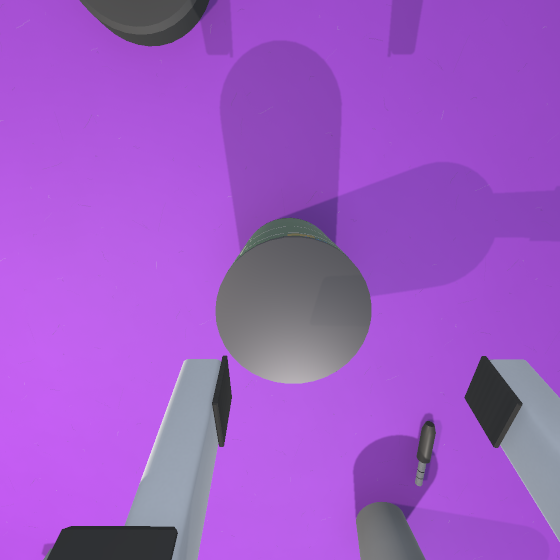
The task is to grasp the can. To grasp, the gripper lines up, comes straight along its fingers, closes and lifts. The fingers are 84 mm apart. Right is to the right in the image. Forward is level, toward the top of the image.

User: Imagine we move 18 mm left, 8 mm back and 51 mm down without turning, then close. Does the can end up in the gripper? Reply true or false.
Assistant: true
